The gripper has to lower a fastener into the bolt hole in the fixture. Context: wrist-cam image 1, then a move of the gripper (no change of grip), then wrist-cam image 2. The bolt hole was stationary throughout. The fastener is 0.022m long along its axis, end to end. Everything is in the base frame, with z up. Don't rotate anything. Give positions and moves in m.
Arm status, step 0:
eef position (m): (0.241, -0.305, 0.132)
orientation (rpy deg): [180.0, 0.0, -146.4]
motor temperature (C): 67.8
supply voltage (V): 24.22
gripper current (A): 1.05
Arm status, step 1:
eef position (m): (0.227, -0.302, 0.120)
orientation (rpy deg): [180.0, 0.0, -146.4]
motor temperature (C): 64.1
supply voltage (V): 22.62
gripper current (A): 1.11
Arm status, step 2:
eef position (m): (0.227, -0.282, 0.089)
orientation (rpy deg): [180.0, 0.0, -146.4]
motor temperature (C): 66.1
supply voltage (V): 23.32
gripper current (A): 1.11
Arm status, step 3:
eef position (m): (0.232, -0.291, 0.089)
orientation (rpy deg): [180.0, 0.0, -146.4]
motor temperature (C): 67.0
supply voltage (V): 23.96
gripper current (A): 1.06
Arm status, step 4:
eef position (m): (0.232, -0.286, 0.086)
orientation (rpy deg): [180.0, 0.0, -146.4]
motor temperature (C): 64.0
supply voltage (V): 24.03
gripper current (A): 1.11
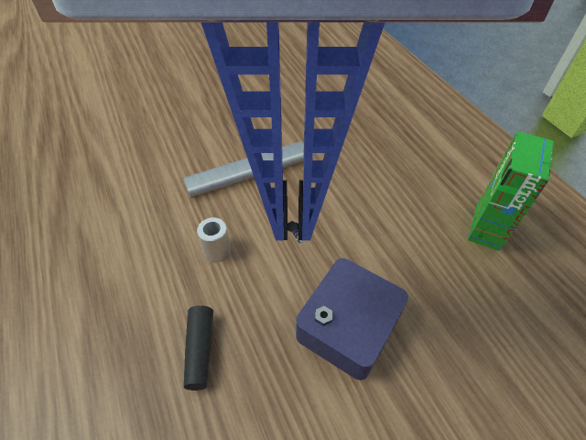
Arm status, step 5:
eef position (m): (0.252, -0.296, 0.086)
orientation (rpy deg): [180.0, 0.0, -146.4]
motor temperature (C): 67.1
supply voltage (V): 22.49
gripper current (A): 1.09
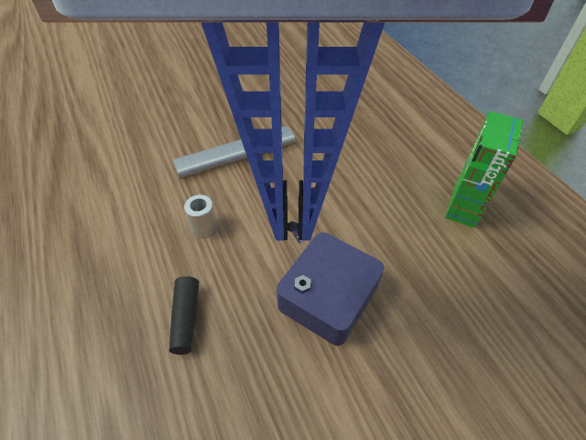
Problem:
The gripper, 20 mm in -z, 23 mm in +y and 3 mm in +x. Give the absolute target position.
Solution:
(0.255, -0.273, 0.066)
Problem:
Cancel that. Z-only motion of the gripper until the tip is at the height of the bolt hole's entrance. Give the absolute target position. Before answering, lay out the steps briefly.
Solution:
Now at (0.252, -0.296, 0.086)
Move by (0.000, 0.000, -0.045)
x: 0.252 + 0.000 = 0.252
y: -0.296 + 0.000 = -0.296
z: 0.086 - 0.045 = 0.041
=> (0.252, -0.296, 0.041)
